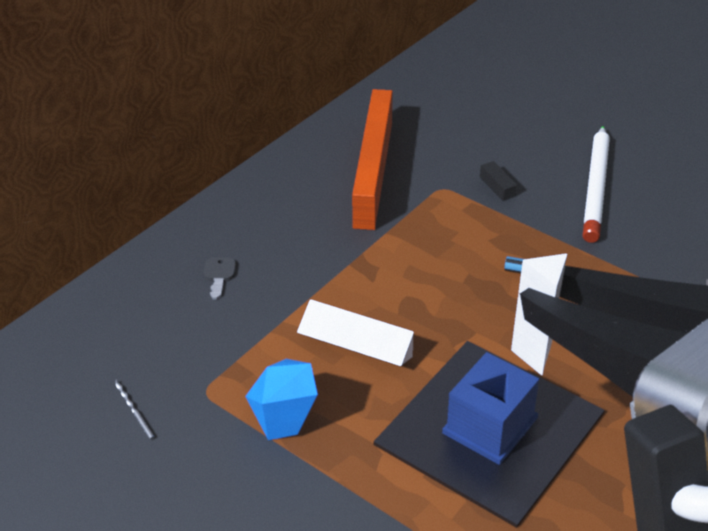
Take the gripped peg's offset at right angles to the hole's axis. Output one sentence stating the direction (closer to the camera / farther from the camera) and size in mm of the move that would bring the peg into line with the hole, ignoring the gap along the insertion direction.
Move it 9.0 mm farther from the camera.
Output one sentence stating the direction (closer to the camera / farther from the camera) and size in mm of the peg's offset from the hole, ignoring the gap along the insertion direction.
The peg is 9.0 mm closer to the camera.
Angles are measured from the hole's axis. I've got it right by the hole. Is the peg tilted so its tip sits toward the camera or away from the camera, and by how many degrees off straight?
Tip away from the camera, 5°
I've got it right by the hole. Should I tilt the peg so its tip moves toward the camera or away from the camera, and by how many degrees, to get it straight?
Tip toward the camera, 5°
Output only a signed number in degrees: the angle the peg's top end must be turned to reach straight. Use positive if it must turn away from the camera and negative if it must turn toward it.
5
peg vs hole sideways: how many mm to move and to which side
21.1 mm, left
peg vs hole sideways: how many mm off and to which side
21.1 mm, right
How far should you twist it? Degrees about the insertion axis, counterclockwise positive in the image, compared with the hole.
+13
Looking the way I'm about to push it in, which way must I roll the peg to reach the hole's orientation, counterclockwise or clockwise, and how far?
Counterclockwise, 13°.
